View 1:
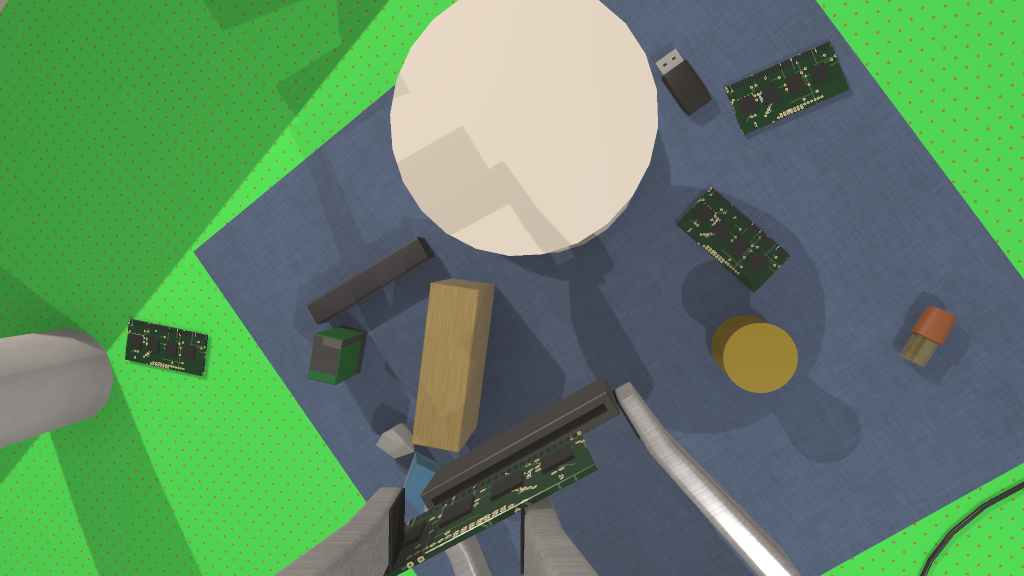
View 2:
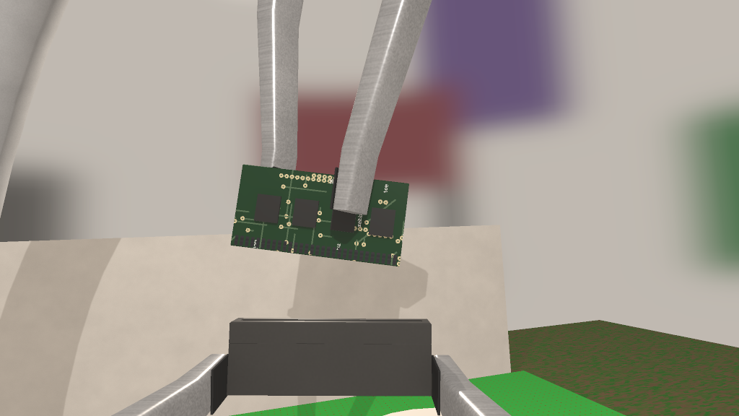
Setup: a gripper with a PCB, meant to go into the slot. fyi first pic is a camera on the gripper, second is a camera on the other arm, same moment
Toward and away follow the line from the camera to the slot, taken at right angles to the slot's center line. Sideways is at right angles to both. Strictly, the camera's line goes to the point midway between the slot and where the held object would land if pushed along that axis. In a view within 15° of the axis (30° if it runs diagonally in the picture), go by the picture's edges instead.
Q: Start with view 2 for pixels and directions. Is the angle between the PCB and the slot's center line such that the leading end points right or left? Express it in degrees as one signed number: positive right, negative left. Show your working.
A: Leading end at [314, 255]
30 mm back along its center line: [325, 174]
If it were straight, that would be at [316, 174]
The difference has a component of 9.3 px right
At about 2.74 px/mm, that's 9.3 / 2.74 = 3.4 mm
Its rear end leans asin(3.4 / 30) = 7° that way, so its leading end points left
Answer: -7
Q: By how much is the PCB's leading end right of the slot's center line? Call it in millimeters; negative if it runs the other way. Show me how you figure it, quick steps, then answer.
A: Leading end at [314, 255], slot at [331, 320]
Gap along the axis ≈ 22.2 mm
Pushed straight in, it lands at [313, 318]
Its miss has a component of 18.8 px left
Scale that way ≈ 2.86 px/mm
Offset = 18.8 / 2.86 = 6.6 mm
Answer: -6.6
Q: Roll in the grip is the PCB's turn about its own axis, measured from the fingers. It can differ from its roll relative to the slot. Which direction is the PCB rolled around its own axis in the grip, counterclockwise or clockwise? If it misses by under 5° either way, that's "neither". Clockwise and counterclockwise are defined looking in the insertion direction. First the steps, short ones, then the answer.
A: Across its leading end, its midline runs from [234, 245] to [396, 266]
Square in the fingers, that would run from [256, 246] to [385, 267]
So it's rolled about 29° counterclockwise
Answer: Counterclockwise
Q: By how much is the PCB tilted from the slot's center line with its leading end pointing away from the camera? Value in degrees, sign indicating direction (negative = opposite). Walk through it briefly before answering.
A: Leading end at [314, 255]
30 mm back along its center line: [325, 174]
If it were straight, that would be at [316, 174]
The difference has a component of 0.4 px towards the camera
At about 0.48 px/mm, that's 0.4 / 0.48 = 0.8 mm
Its rear end leans asin(0.8 / 30) = 2° that way, so its leading end points away from the camera
Answer: +2
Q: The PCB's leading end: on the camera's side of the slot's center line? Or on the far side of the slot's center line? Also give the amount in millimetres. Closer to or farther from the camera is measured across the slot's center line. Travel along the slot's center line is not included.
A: Far side, 3.8 mm
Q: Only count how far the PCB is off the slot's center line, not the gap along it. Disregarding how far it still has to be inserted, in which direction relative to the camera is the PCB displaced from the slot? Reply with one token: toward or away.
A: away
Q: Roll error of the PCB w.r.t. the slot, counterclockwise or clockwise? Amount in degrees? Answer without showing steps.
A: Clockwise, 3°
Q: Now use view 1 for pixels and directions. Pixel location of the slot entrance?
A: [517, 456]
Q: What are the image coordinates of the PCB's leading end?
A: [481, 485]
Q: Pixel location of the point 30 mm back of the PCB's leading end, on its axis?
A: [472, 531]
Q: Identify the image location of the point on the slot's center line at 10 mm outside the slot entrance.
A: [514, 467]
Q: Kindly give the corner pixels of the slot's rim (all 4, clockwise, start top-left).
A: [431, 499], [603, 403], [608, 411], [435, 506]
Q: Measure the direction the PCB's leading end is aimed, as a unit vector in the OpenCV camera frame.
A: [0.00, 0.01, 1.00]
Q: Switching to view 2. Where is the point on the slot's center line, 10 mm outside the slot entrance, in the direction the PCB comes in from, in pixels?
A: [332, 291]
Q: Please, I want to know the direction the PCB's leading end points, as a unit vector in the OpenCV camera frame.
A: [-0.12, 0.99, -0.09]
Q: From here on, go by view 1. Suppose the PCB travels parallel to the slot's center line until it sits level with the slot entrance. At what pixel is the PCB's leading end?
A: [493, 458]
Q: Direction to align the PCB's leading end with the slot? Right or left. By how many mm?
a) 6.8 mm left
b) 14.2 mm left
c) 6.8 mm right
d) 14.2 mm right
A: c
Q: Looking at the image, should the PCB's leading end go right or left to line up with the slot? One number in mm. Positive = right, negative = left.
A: +6.8
